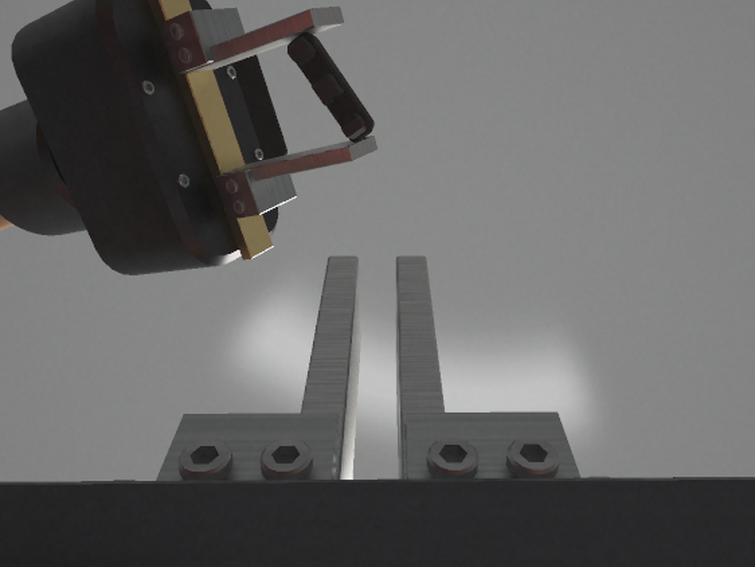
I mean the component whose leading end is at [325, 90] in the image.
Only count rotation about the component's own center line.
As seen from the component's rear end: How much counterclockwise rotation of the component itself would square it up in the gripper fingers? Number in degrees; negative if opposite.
20

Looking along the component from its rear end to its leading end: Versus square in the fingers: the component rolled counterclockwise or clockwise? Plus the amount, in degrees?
clockwise, 20 degrees

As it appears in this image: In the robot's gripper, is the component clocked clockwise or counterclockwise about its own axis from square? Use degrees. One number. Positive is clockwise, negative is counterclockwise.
-20
